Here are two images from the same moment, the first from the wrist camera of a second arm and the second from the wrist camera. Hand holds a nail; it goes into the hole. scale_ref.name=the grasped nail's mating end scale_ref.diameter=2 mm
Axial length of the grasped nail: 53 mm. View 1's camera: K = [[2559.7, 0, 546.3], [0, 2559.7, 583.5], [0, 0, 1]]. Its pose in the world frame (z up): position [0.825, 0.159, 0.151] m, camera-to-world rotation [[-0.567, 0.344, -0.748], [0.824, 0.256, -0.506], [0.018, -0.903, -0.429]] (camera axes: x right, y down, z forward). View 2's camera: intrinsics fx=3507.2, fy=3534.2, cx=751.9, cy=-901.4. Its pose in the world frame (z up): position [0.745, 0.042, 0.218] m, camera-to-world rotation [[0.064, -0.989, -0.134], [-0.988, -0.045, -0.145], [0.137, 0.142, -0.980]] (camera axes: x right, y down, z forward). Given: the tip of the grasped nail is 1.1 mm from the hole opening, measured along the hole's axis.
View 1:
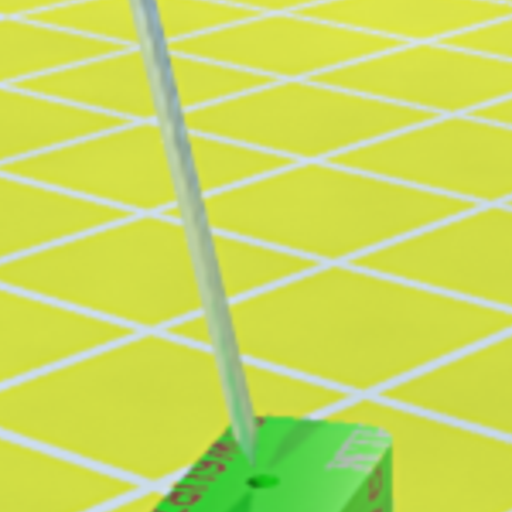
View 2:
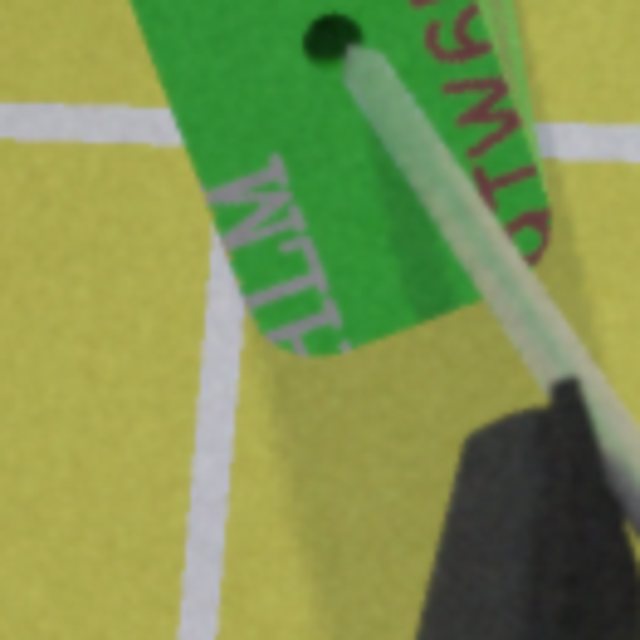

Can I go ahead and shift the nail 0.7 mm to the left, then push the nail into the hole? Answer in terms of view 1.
Not yet. That move goes the wrong way. Swing the nail's back end 10.9 degrees to the right and 5.3 degrees nearer to the camera, pivoting on its leading end. Shift the nail 0.7 mm to the right. Then slide it straight in.
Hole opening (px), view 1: [263, 481]
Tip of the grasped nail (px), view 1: [254, 467]
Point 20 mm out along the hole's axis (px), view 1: [255, 238]
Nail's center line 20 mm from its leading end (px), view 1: [195, 222]
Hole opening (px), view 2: [333, 42]
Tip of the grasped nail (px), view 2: [349, 48]
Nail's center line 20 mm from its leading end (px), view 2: [470, 229]
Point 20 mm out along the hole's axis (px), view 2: [344, 255]
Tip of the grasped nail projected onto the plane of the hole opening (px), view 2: [349, 37]
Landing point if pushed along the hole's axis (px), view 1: [254, 480]
